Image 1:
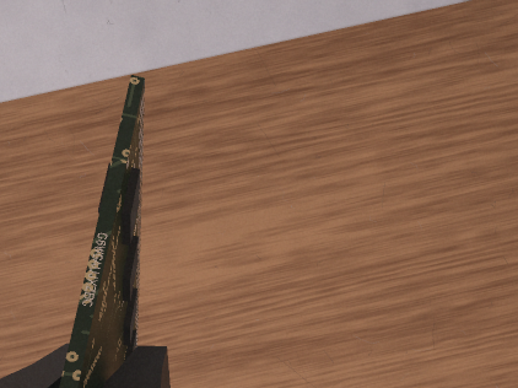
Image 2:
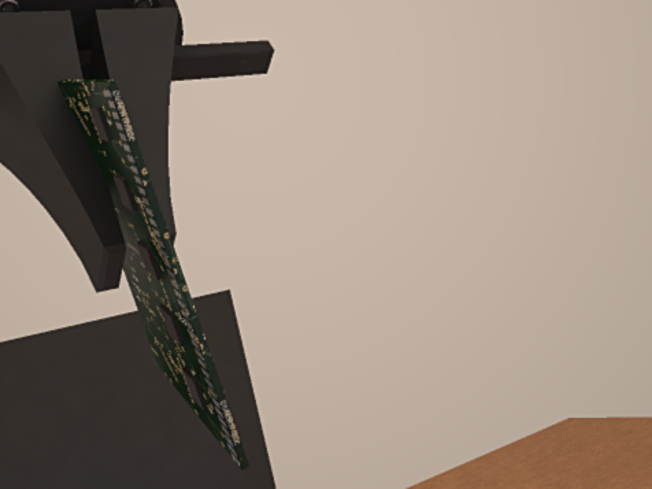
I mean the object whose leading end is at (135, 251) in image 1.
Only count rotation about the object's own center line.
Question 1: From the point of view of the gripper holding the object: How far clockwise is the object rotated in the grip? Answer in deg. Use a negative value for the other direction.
15
